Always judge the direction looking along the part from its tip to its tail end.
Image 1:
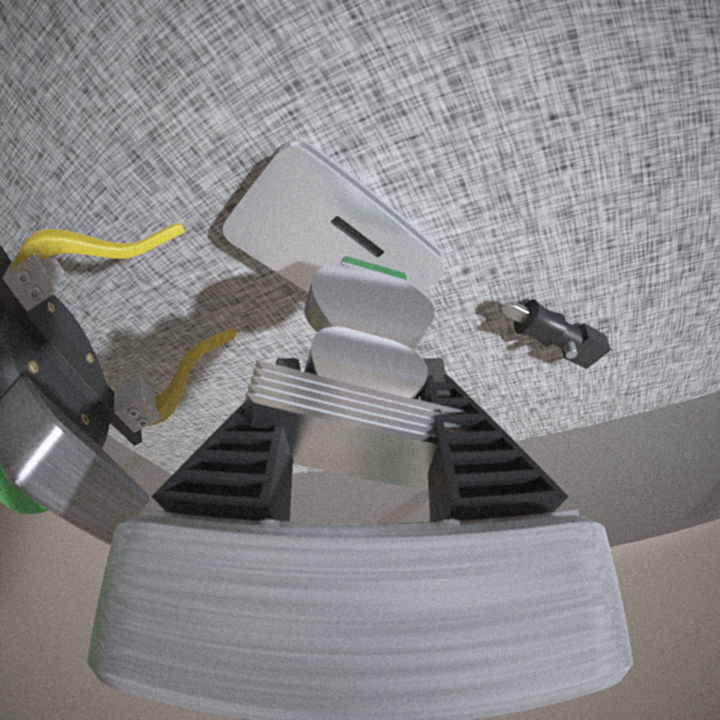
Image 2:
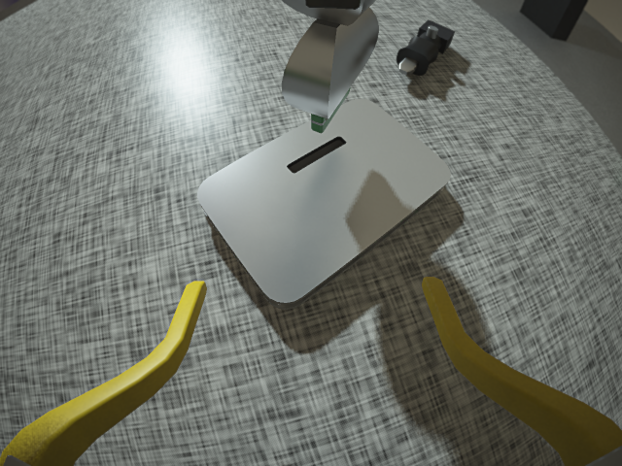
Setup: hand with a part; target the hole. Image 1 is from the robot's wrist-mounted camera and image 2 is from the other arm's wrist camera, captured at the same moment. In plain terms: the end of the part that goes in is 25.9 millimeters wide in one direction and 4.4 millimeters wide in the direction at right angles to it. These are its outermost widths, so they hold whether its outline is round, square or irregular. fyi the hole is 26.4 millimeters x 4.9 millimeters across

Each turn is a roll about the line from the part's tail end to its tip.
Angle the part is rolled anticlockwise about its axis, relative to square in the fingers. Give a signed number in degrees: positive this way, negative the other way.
+16
